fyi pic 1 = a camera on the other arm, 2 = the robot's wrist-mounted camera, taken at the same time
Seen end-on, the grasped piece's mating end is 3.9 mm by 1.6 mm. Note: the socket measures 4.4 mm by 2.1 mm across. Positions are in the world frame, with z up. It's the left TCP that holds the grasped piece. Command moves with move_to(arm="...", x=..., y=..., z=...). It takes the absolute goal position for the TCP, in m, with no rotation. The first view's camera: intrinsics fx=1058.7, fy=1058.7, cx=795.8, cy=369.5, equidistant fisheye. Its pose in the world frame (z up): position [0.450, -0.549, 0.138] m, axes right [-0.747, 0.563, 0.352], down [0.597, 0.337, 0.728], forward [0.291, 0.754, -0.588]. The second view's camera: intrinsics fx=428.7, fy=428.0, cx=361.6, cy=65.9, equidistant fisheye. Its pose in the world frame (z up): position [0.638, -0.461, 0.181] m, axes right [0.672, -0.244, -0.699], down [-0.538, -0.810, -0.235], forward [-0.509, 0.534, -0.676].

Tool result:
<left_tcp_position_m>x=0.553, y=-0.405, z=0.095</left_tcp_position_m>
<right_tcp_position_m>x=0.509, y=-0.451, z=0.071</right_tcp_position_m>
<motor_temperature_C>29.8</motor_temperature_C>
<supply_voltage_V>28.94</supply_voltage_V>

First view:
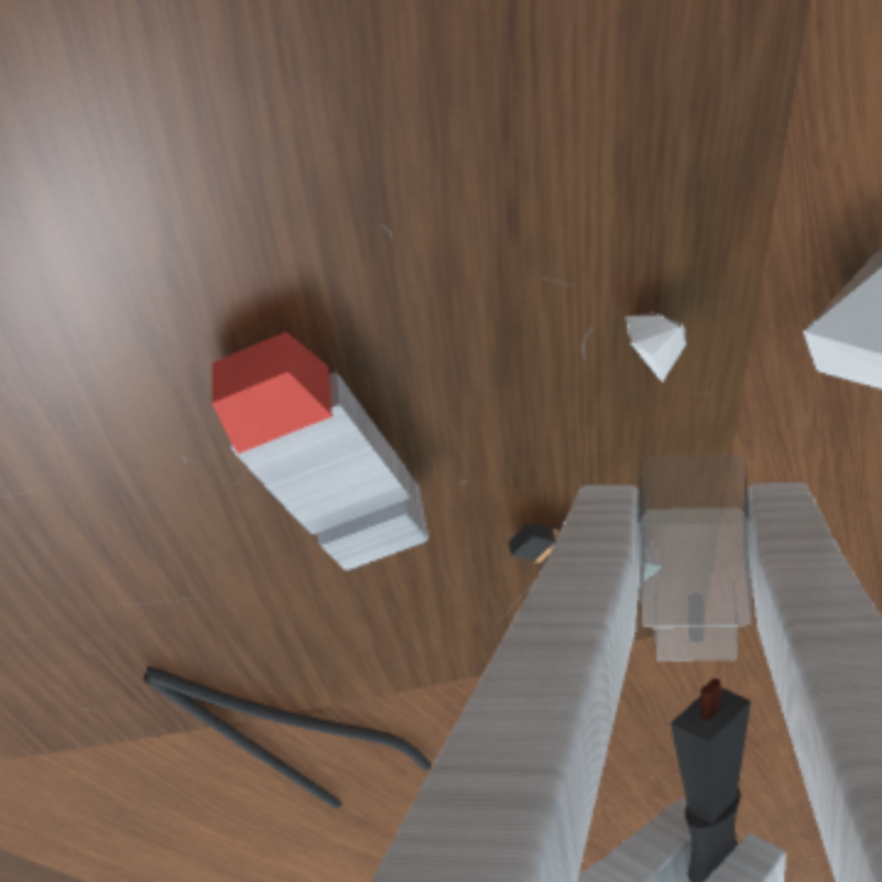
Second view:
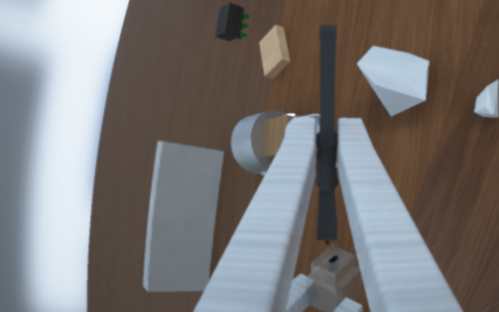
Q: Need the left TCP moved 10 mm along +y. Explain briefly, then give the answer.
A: Now at x=0.553, y=-0.405, z=0.095
Move by x=0.000, y=0.010, z=0.000
x: 0.553 + 0.000 = 0.553
y: -0.405 + 0.010 = -0.395
z: 0.095 + 0.000 = 0.095
Answer: move_to(arm="left", x=0.553, y=-0.395, z=0.095)
